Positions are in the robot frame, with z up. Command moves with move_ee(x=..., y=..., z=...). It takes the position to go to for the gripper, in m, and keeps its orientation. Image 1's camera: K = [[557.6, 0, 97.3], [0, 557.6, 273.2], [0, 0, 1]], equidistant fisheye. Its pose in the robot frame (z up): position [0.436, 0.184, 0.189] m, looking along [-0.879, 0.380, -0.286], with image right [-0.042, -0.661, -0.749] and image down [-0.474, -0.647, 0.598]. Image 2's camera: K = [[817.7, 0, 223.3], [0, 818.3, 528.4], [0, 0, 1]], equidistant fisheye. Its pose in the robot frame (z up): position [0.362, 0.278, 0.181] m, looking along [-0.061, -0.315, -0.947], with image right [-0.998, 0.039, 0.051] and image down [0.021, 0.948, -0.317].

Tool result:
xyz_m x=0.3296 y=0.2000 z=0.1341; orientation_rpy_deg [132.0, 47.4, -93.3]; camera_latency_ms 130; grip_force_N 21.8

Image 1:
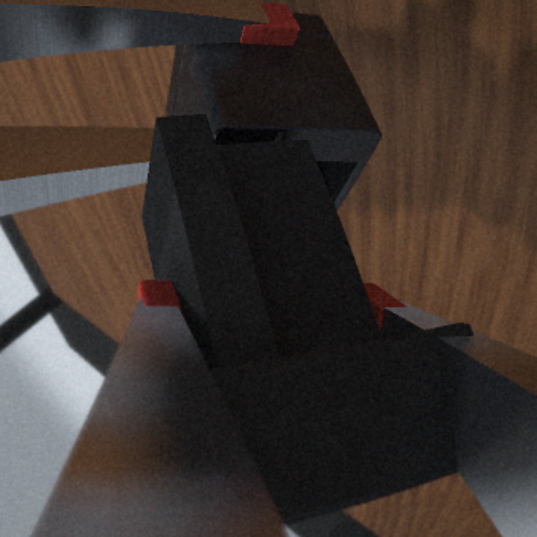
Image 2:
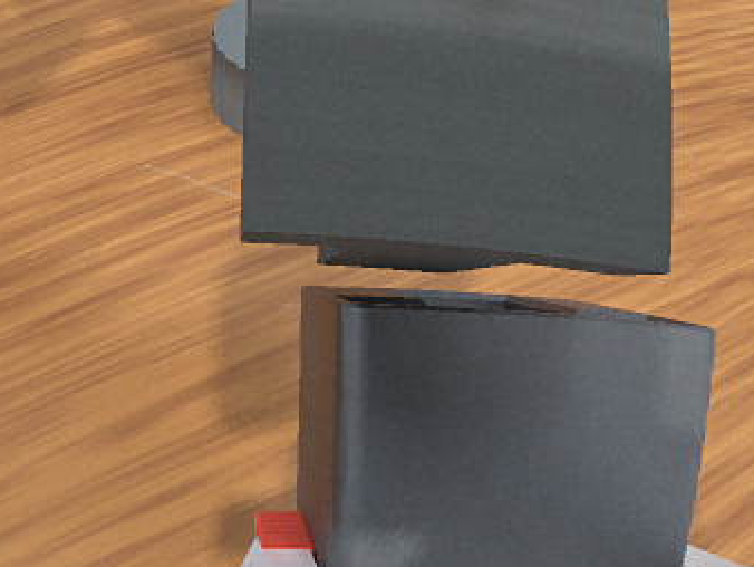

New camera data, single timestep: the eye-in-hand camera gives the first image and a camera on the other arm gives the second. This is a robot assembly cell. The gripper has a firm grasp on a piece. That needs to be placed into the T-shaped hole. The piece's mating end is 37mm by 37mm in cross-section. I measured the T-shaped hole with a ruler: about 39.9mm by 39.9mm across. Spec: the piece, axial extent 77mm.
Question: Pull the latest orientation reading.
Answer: [132.0, 47.4, -93.3]
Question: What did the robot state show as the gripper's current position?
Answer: x=0.3296 y=0.2000 z=0.1341
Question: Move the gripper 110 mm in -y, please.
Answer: move_ee(x=0.3296, y=0.0900, z=0.1341)
